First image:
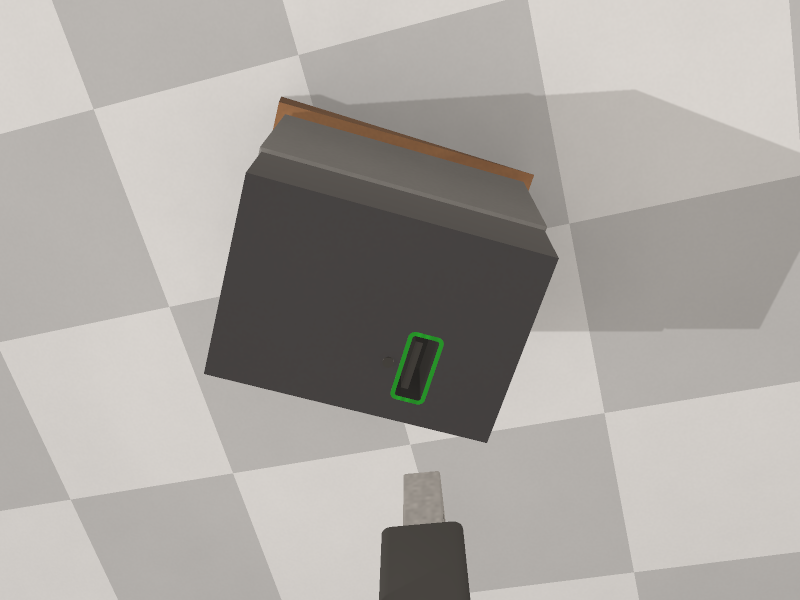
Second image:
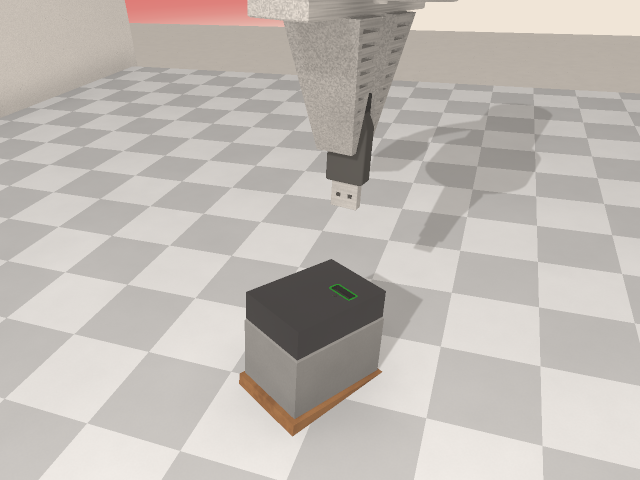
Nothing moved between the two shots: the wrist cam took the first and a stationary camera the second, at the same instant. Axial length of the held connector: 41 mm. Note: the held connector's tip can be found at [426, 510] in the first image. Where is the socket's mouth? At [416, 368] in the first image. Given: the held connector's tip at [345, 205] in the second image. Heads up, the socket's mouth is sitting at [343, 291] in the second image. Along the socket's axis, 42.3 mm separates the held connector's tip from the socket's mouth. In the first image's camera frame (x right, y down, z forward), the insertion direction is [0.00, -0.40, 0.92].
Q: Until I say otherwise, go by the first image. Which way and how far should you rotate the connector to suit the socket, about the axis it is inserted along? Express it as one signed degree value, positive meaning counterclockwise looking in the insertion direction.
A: -22°
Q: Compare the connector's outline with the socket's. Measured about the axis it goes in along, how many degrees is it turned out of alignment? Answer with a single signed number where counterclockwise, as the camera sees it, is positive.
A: +22 degrees
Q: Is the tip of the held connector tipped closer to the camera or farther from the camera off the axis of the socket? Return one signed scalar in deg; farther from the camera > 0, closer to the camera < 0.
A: 0
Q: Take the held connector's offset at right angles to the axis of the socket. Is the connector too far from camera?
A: No
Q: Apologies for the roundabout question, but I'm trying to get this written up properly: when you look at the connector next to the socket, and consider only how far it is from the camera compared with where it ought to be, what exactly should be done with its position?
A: Move it farther from the camera
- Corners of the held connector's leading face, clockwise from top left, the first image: [403, 472], [439, 469], [448, 546], [413, 549]
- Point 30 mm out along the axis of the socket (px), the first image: [419, 471]
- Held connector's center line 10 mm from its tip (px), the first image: [428, 567]
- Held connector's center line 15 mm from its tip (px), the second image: [347, 173]
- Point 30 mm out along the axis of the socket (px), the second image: [348, 233]
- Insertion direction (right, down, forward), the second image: [-0.05, 0.90, 0.44]
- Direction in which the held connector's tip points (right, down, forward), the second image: [-0.05, 0.90, 0.44]
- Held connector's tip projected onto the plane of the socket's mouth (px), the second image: [338, 289]
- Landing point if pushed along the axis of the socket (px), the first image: [420, 353]
